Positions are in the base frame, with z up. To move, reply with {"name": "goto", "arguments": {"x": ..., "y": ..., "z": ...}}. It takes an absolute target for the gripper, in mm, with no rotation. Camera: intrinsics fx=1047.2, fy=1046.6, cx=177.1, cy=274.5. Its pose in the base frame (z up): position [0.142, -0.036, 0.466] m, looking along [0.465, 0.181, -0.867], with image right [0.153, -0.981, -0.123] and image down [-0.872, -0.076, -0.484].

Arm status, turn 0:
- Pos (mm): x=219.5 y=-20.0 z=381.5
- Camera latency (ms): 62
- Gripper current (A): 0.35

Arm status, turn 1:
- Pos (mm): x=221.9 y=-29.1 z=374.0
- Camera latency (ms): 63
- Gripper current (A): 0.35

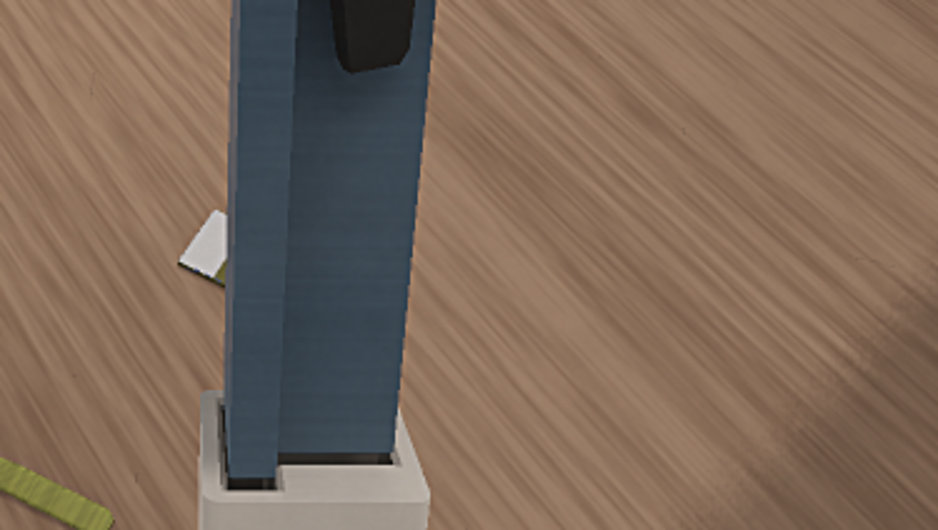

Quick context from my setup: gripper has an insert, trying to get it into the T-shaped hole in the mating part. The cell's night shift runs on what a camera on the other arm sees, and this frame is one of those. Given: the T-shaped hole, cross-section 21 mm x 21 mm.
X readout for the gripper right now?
221.9
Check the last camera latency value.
63 ms
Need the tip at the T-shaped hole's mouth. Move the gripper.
{"name": "goto", "arguments": {"x": 221.5, "y": -29.1, "z": 373.4}}
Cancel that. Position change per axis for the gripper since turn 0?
x=2.4 y=-9.1 z=-7.5
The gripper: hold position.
{"name": "goto", "arguments": {"x": 221.9, "y": -29.1, "z": 374.0}}
